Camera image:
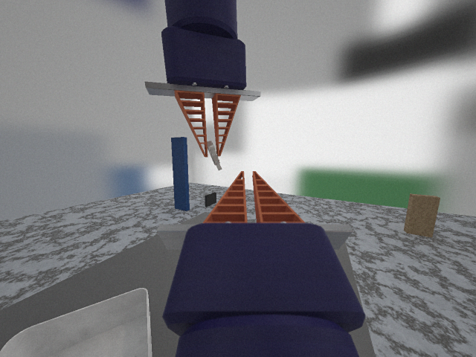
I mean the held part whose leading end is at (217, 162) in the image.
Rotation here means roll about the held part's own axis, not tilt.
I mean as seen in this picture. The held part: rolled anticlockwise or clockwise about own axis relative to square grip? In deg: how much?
20 degrees anticlockwise
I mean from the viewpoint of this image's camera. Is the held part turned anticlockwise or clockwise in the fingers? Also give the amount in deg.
20 degrees anticlockwise
